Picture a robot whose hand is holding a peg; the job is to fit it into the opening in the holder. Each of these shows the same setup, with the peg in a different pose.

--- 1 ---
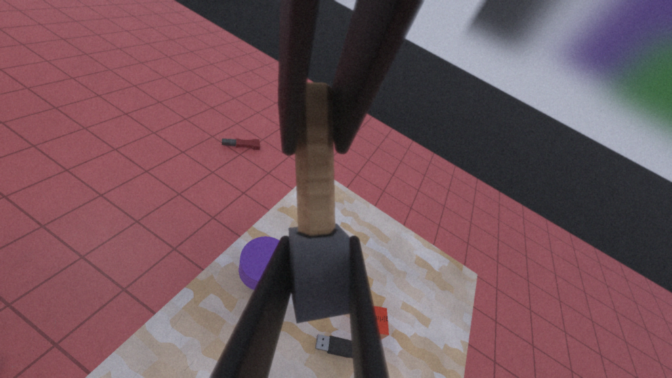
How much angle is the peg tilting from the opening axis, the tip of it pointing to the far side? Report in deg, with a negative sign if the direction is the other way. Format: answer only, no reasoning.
0

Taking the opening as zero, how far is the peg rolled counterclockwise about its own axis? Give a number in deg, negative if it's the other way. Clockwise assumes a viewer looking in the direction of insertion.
0

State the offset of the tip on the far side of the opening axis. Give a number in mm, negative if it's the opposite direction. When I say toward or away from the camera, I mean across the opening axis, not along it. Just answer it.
0.0

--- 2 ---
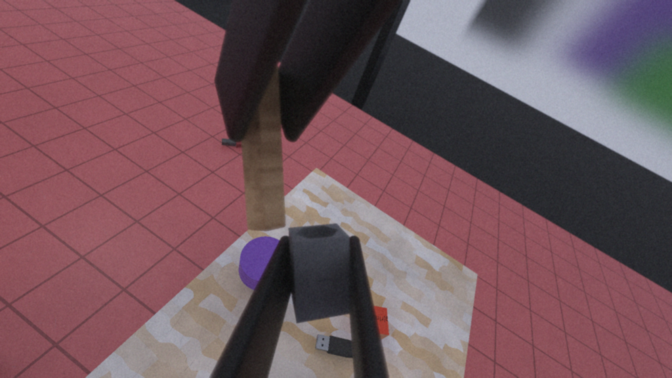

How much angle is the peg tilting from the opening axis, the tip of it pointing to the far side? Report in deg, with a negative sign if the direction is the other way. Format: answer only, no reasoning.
0

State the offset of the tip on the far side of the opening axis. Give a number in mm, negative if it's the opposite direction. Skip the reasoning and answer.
-4.3

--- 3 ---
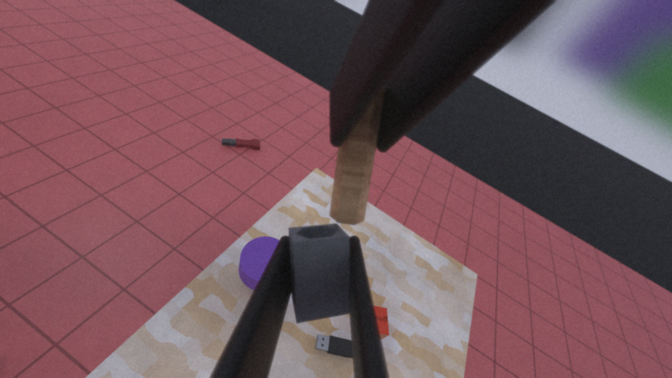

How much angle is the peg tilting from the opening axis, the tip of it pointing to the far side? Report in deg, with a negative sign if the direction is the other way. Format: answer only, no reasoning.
4

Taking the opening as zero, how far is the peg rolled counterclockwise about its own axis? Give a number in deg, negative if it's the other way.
-18

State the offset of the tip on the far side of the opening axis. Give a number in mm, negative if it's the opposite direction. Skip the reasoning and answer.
6.0
